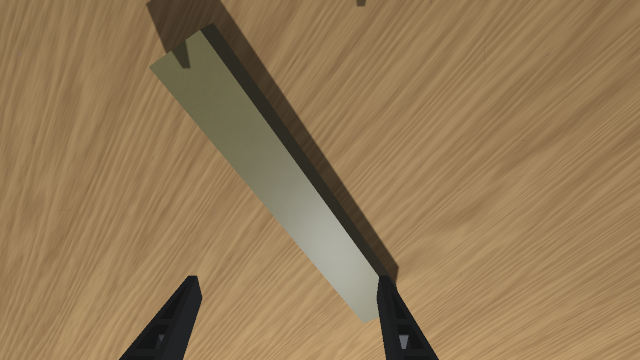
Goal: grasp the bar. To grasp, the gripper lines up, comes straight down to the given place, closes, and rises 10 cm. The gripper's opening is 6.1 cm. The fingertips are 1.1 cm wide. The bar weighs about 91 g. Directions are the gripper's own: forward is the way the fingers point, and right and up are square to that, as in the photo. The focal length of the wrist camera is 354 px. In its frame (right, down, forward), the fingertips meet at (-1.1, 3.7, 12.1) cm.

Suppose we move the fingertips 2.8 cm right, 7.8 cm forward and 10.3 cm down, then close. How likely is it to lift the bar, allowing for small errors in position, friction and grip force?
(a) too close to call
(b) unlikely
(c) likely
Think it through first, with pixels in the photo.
Open fingertips: (300, 303) and (389, 303)
Their height above the table: 0.3 cm
Way in: clear.
The fingers overlap it by 1.7 cm from their tips.
They only catch its edge, so the first finger pushes it aside.
Answer: b
